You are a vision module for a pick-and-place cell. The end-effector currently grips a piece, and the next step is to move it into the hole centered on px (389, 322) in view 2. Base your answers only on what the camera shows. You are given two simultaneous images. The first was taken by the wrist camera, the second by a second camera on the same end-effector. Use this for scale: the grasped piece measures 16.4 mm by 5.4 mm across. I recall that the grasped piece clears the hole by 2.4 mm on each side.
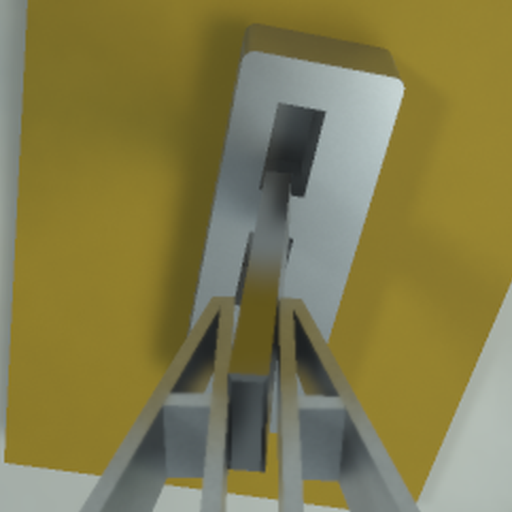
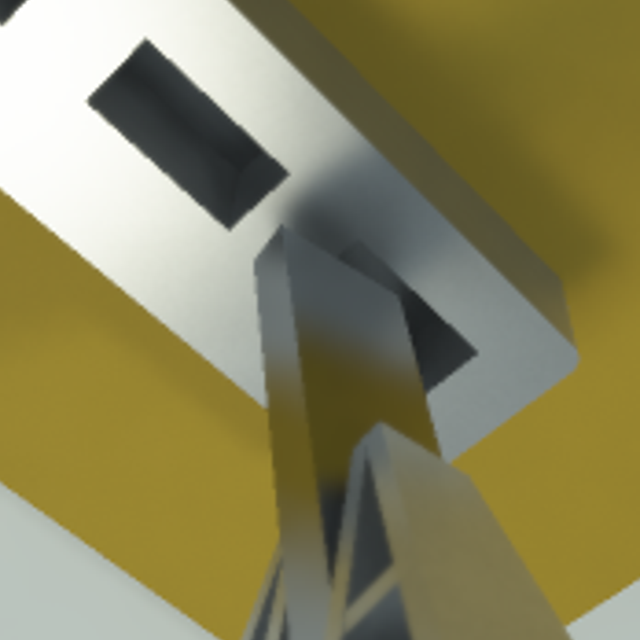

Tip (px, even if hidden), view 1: (277, 206)
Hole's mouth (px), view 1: (291, 151)
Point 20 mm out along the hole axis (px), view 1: (294, 199)
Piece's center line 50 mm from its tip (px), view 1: (258, 345)
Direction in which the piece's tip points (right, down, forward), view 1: [0.07, -0.39, 0.92]
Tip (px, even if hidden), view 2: (326, 276)
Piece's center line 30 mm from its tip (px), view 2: (354, 425)
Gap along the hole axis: 4.4 mm
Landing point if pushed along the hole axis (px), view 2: (327, 258)
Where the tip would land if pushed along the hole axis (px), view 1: (277, 195)
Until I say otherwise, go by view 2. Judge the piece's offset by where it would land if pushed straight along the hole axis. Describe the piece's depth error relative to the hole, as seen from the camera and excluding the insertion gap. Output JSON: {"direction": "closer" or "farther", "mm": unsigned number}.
{"direction": "closer", "mm": 8.5}
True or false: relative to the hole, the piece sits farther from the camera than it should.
False
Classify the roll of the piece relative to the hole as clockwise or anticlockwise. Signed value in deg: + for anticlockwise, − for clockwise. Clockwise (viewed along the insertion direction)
10
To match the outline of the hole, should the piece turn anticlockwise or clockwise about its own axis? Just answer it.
Clockwise
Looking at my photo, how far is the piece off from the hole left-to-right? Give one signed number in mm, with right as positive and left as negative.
-7.4 mm
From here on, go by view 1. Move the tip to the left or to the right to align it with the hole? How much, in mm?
Right, 3.4 mm
